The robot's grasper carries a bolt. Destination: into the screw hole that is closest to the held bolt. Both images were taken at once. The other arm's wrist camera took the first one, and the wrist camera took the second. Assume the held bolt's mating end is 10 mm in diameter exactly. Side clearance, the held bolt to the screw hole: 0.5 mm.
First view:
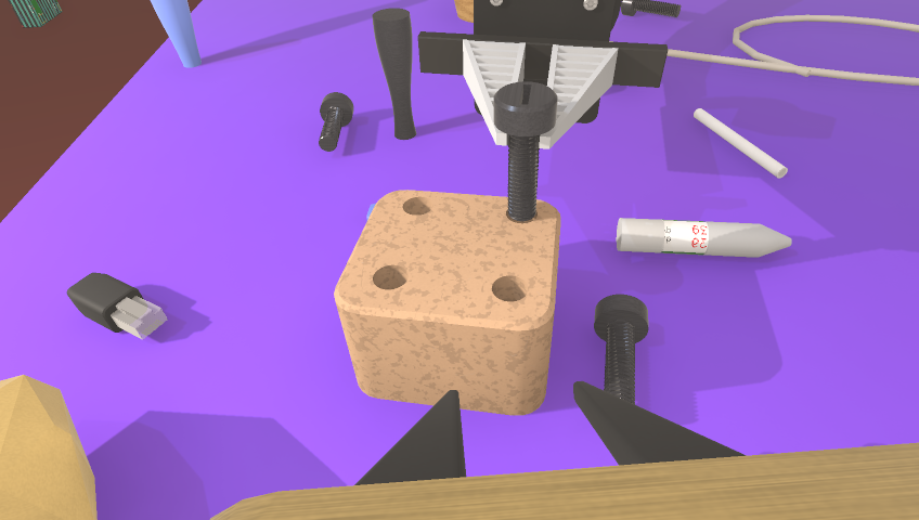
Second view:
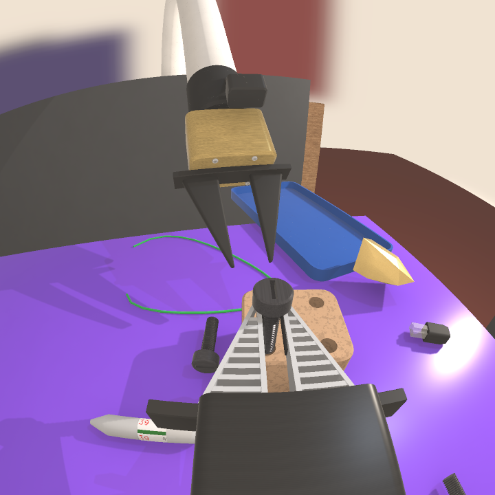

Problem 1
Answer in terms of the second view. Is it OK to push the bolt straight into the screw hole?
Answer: Yes. It's lined up and straight, so guide it straight in.
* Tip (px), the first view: [521, 213]
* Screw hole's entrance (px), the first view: [521, 213]
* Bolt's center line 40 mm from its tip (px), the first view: [525, 107]
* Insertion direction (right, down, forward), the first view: [0.03, 0.75, 0.67]
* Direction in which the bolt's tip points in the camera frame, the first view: [0.04, 0.74, 0.67]
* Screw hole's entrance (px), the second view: [266, 347]
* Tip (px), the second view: [266, 347]
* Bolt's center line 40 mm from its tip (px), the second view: [272, 296]
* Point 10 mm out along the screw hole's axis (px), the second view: [267, 337]
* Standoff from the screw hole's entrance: 0.2 mm
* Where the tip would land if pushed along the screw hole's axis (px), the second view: [266, 347]
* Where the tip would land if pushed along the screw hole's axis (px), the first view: [521, 213]
